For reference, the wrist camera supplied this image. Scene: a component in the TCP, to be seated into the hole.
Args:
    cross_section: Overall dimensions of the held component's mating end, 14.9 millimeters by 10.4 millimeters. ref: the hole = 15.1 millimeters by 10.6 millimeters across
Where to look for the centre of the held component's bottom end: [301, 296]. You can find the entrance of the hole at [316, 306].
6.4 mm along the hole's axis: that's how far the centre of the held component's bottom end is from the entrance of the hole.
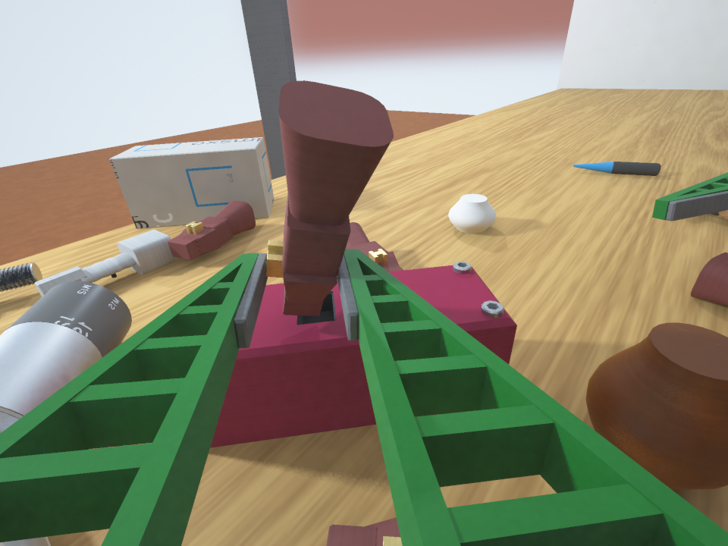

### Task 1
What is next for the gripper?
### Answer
Swing the component's rear end 12° left and 22° to the far side, pivoting on its leading end. Shift the component 4.1 mm right and 2.1 mm to the far side. Then guide it straight in.

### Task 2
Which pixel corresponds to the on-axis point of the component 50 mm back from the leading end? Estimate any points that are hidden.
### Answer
[329, 150]

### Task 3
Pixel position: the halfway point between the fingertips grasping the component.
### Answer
[302, 261]

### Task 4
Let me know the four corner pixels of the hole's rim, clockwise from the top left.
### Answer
[300, 295], [331, 292], [334, 319], [298, 323]

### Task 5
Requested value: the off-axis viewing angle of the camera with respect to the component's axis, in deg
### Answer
37°

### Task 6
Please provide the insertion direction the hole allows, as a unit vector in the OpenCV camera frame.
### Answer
[0.05, 0.86, 0.51]

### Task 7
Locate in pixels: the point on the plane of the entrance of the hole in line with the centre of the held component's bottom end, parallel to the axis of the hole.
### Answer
[303, 312]

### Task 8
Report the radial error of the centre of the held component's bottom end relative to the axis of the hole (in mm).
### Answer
4.6 mm
